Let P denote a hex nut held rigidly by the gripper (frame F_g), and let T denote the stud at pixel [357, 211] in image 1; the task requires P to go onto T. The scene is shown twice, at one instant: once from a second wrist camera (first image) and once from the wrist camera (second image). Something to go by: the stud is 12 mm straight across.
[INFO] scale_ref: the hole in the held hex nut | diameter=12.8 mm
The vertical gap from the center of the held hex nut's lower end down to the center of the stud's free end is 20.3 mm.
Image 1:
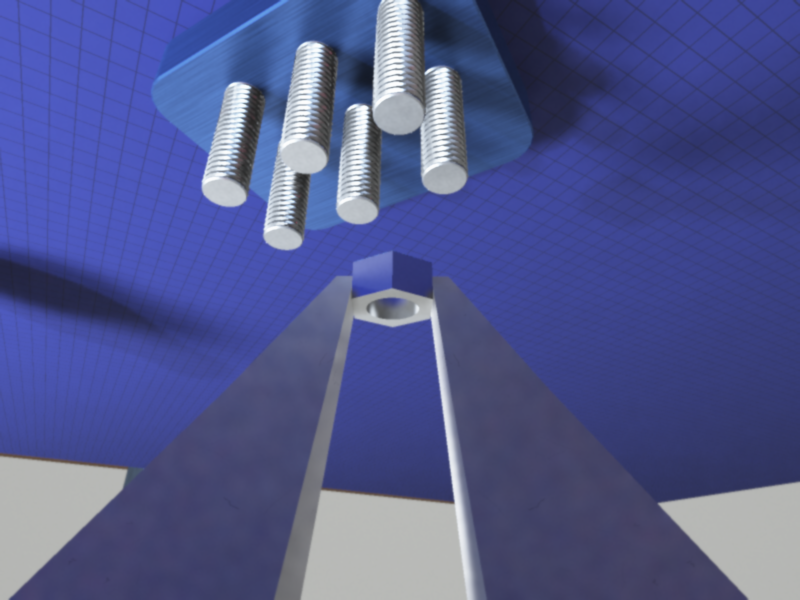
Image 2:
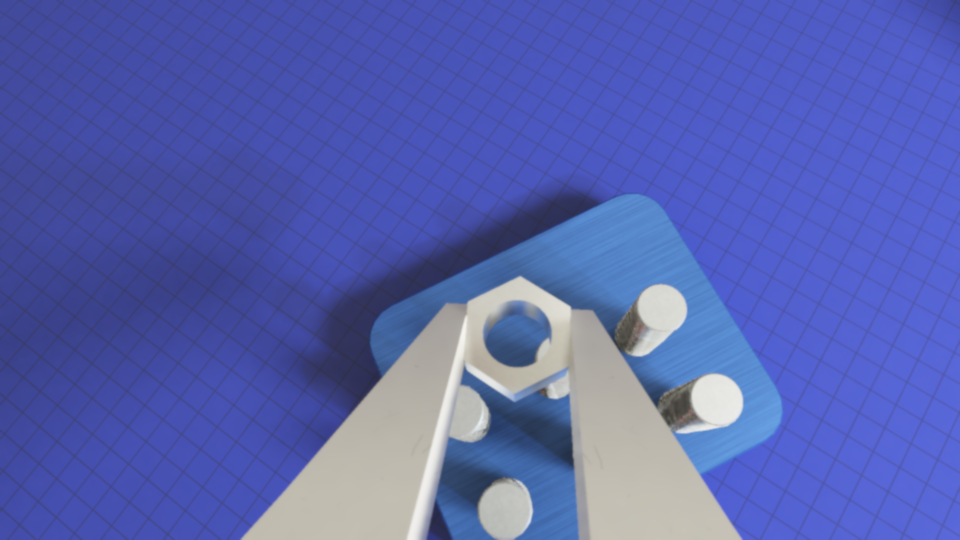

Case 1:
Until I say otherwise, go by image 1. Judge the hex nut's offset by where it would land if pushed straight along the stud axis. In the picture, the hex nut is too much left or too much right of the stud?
Too much right
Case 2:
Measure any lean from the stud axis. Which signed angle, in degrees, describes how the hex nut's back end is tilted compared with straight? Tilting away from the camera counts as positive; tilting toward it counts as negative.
+3.4°
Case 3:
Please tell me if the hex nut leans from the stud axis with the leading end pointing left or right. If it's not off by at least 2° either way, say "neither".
neither
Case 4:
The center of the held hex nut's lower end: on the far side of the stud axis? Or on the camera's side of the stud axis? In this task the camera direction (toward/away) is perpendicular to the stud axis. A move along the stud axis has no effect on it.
Camera's side
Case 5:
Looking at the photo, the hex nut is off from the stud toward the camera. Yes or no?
Yes
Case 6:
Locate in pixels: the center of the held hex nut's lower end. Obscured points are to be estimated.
(392,272)
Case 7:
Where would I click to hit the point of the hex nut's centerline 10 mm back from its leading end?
(392,308)
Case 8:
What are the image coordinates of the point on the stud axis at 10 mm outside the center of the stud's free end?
(355,241)
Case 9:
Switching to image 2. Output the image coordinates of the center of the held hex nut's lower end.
(517,345)
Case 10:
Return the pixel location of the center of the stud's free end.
(561,358)
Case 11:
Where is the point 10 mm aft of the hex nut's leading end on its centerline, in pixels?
(517,333)
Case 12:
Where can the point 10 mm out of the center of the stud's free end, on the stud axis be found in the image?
(564,351)
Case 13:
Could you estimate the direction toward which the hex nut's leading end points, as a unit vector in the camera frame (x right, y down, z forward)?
[0.06, 0.36, 0.93]
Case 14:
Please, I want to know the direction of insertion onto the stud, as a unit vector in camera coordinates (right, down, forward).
[0.06, 0.30, 0.95]
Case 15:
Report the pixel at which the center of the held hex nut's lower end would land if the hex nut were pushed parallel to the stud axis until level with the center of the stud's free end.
(517,360)
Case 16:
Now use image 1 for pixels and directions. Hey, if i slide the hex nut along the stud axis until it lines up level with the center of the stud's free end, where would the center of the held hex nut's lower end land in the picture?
(393,209)
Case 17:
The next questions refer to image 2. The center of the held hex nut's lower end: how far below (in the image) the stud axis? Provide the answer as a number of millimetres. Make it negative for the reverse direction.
0.5
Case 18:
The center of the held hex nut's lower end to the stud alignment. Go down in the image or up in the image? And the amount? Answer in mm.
Up, 0.5 mm
